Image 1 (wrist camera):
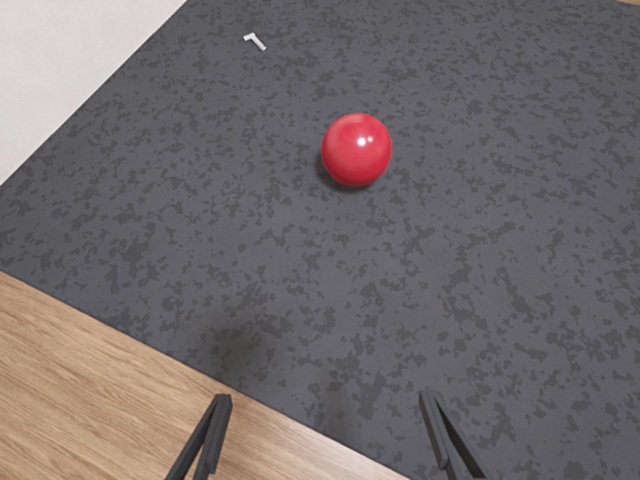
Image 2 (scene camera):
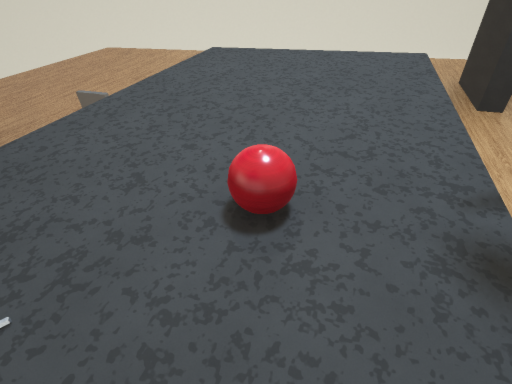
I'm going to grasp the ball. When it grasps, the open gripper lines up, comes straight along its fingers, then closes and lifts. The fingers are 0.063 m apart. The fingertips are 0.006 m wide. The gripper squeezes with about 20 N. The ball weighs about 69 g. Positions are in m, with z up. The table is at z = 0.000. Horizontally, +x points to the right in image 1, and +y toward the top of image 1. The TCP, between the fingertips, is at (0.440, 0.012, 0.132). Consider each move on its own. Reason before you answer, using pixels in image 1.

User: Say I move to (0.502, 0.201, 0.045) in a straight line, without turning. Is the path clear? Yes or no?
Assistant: Path of the gripper's tip: (325, 397) to (399, 139)
Height above the table: 0.132 m to 0.045 m
After 0.197 m, a finger hits the ball at (355, 154).
Answer: No

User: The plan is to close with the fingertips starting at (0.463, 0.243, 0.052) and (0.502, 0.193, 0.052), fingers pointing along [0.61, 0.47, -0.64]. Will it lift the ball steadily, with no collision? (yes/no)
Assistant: Open fingertips: (351, 96) and (402, 141)
Their height above the table: 0.052 m
Way in: clear.
The fingers overlap it by 0.013 m from their tips.
They meet a corner or a slope.
That's too steep for friction to hold.
Answer: no
